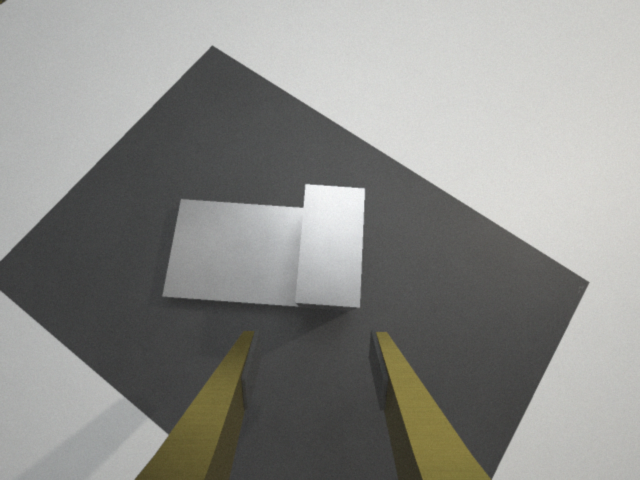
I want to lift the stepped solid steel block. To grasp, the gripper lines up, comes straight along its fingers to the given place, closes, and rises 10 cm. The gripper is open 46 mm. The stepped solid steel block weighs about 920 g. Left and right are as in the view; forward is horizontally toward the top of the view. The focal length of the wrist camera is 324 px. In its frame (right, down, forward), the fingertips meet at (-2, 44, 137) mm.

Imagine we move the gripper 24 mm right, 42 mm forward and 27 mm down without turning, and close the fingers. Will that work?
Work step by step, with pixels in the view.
Open fingertips: (318, 258) and (403, 259)
Their height above the table: 24 mm
Way in: a finger hits the stepped solid steel block at (314, 296).
Answer: No
